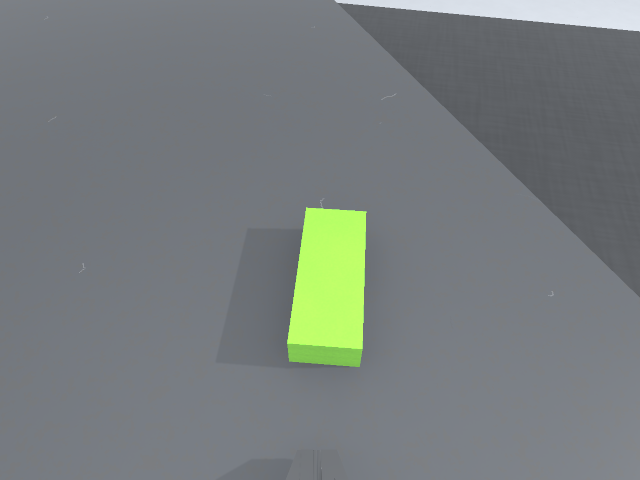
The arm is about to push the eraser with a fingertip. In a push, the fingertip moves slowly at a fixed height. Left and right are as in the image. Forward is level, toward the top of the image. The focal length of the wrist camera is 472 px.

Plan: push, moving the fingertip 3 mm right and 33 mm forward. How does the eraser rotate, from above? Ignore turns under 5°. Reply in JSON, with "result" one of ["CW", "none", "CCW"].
{"result": "none"}
